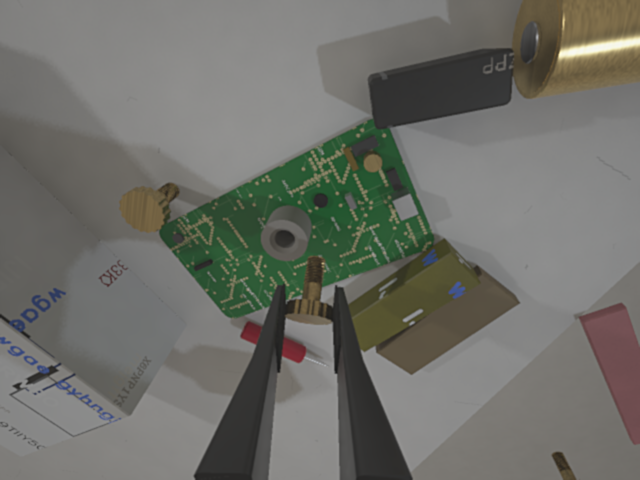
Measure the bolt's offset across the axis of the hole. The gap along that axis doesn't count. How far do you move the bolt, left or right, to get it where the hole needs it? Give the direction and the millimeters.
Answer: 16 mm left
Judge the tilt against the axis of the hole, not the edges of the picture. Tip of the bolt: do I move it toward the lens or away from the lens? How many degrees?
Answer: Away from the lens, 34°
